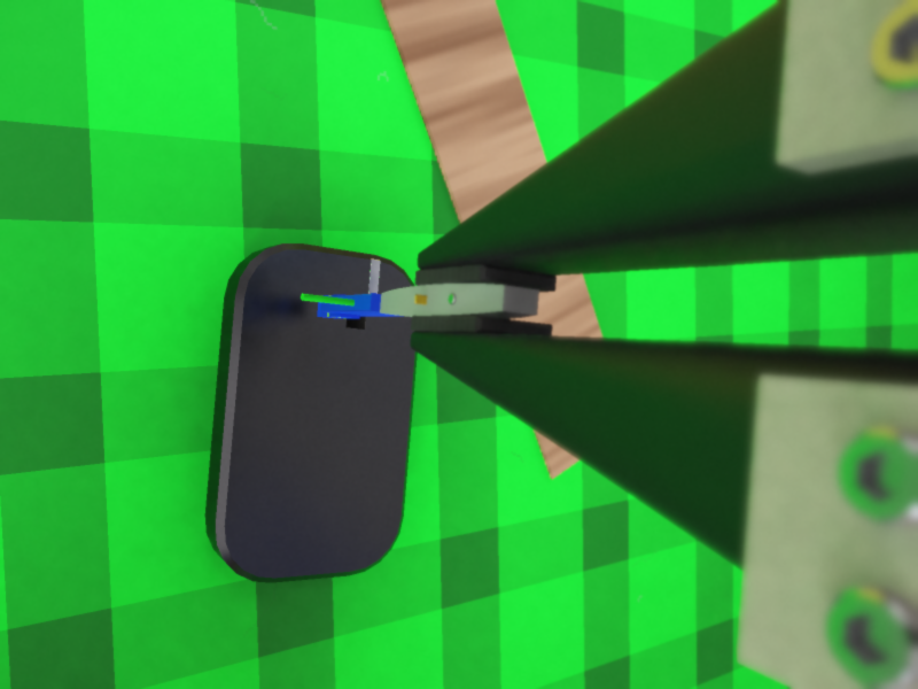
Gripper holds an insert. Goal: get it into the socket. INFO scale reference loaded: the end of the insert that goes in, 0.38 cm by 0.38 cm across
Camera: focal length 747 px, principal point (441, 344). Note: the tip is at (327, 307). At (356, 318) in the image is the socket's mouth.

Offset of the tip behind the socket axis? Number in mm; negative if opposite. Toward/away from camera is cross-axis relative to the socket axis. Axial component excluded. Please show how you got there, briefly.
Tip at (327, 307), socket at (356, 318)
Gap along the axis ≈ 8.0 mm
Pushed straight in, it lands at (311, 307)
Its miss has a component of 44.9 px toward the viewer
Scale that way ≈ 4.79 px/mm
Offset = 44.9 / 4.79 = 9.4 mm
Final answer: -9.4
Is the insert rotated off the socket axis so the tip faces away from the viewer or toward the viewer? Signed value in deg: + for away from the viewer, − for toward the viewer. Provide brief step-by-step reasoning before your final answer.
Tip at (327, 307)
50 mm back along its center line: (477, 301)
If it were straight, that would be at (480, 304)
The difference has a component of 3.2 px toward the viewer
At about 6.68 px/mm, that's 3.2 / 6.68 = 0.5 mm
Its tail end leans asin(0.5 / 50) = 1° that way, so its tip points away from the viewer
Final answer: 1
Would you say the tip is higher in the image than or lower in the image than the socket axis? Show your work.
Tip at (327, 307), socket at (356, 318)
Gap along the axis ≈ 8.0 mm
Pushed straight in, it lands at (311, 307)
Its miss has a component of 10.9 px toward the top of the picture
Scale that way ≈ 5.14 px/mm
Offset = 10.9 / 5.14 = 2.1 mm
Final answer: higher
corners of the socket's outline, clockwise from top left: (347, 307), (366, 309), (364, 329), (346, 327)
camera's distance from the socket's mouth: 14.9 cm
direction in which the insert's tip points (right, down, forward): [-0.51, -0.03, 0.86]
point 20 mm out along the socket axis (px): (403, 319)
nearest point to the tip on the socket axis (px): (373, 318)
